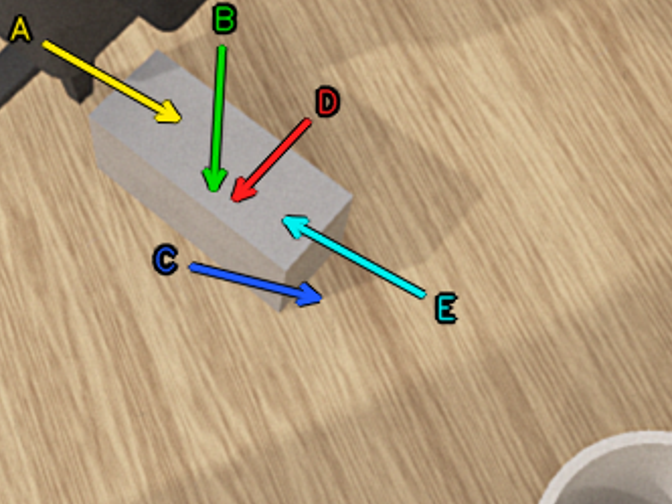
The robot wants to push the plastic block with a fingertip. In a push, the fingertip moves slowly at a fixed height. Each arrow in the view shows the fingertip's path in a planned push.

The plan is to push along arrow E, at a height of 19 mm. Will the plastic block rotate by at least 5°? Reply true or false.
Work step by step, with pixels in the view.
The push goes from (422, 294) to (287, 220).
In the view, it goes mostly left.
The center of mass is at (218, 181).
The push's line passes through the center of mass.
Pushing left, through the center of mass, slides it with almost no turn.
Answer: false
